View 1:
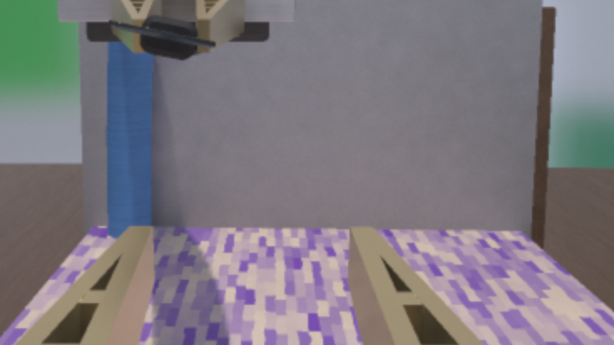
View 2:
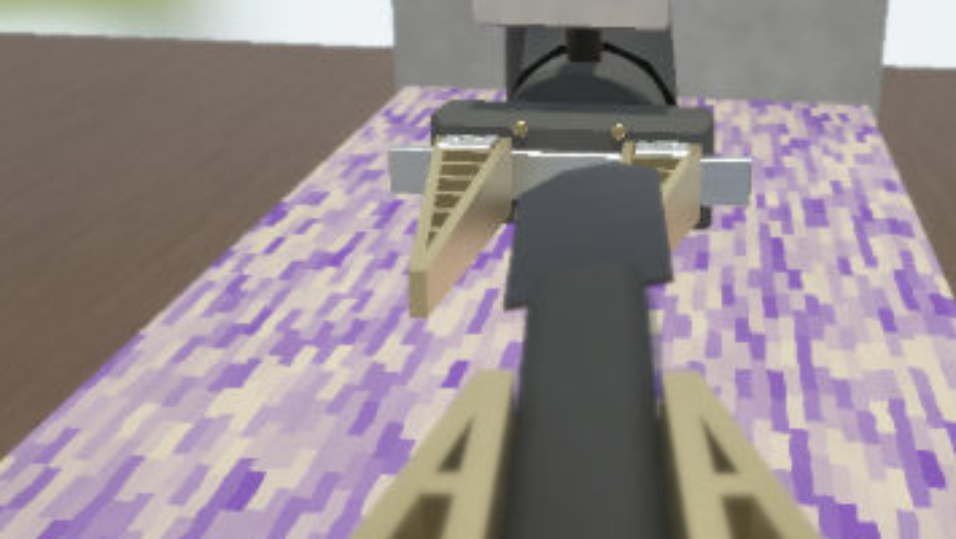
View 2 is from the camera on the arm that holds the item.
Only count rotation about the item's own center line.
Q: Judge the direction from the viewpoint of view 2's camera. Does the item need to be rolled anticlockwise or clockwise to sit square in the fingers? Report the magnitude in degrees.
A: 12° clockwise

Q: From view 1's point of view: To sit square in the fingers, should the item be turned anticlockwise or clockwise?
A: anticlockwise

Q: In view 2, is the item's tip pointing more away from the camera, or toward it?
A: away

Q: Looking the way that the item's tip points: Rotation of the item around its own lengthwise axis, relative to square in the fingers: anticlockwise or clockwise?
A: anticlockwise
